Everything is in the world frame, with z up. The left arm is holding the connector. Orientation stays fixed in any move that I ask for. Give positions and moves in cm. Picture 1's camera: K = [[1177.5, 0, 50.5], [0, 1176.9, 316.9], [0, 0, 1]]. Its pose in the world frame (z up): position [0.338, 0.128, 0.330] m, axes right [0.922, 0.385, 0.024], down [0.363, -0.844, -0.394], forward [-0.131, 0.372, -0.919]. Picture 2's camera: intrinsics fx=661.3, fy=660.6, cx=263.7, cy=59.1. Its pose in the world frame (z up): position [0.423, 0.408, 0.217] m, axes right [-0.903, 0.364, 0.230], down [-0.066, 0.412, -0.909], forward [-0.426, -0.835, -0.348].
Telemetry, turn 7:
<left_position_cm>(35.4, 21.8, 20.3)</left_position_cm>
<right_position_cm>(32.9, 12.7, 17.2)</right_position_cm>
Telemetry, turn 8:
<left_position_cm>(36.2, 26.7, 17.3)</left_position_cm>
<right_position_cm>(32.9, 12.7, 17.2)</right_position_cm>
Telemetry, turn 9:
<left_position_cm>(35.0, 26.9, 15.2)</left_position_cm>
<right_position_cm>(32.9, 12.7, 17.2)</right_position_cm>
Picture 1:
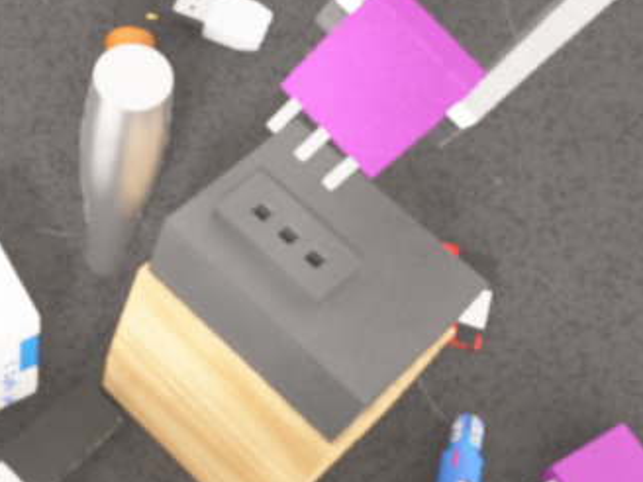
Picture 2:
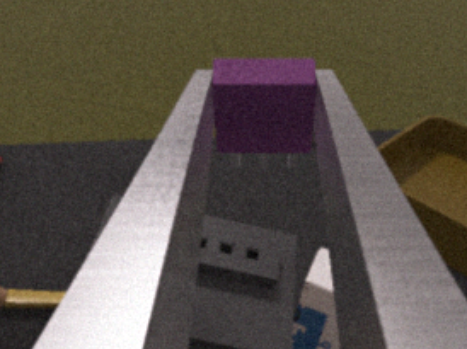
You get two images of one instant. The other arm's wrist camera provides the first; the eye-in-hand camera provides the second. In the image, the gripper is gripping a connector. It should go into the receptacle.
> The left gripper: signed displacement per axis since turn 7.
(-0.4, 5.1, -5.1)
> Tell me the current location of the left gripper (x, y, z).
(35.0, 26.9, 15.2)
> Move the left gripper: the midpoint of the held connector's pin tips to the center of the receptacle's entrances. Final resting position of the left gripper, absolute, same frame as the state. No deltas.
(35.4, 26.8, 12.2)
